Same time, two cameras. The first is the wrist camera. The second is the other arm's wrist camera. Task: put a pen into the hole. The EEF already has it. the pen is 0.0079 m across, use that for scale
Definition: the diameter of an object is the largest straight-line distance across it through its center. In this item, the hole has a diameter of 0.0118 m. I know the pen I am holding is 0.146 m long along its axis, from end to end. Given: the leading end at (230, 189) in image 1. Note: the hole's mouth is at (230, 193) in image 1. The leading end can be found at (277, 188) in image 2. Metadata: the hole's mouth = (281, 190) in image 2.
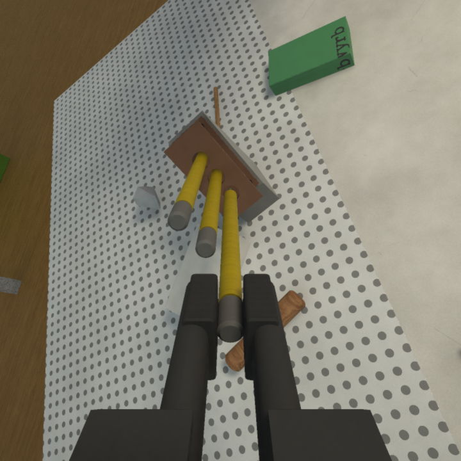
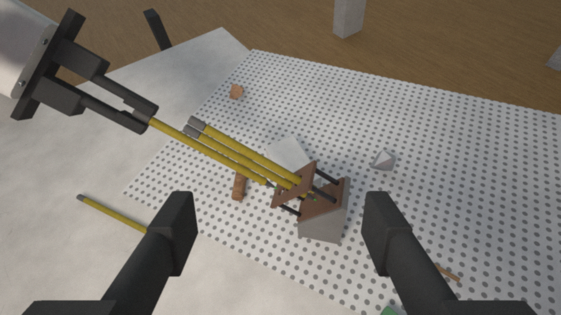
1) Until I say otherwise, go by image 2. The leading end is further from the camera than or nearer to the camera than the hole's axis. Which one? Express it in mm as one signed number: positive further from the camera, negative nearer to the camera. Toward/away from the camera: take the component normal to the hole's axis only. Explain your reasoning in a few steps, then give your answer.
Image 2: leading end at (277, 188), hole at (281, 190)
Image 1: leading end at (230, 189), hole at (230, 193)
Let g be the gap along the axis, d the offset away from image 2's camera, and s the offset downward in image 2
s ≈ 0.7 mm
In image 2 it looks 4.3 mm out along the axis: 0.93 g + 0.38 d = 4.3
In image 1 it looks -2.9 mm out along the axis: 0.29 g + 0.94 d - 0.17 s = -2.9
Solving: g = 6.7 mm, d = -5.0 mm
=> -5.0

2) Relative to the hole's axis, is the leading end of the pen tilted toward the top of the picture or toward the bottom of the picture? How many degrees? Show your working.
Leading end at (277, 188)
50 mm back along its center line: (233, 165)
If it were straight, that would be at (233, 165)
The difference has a component of 0.0 px toward the bottom of the picture
At about 1.06 px/mm, that's 0.0 / 1.06 = 0.0 mm
Its tail end leans asin(0.0 / 50) = 0° that way
=> 0°

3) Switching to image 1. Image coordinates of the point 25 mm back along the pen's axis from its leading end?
(230, 200)

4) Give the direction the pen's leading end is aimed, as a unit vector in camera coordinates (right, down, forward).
[0.00, -0.39, 0.92]

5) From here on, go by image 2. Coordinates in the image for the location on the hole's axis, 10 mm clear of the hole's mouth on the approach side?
(273, 185)

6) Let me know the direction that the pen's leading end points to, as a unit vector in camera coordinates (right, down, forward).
[0.82, 0.48, 0.31]

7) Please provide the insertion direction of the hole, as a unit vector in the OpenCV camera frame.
[0.82, 0.48, 0.31]

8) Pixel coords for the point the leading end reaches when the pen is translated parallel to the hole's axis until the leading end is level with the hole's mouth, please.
(282, 191)

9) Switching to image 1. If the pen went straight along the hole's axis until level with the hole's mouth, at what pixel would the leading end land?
(230, 186)
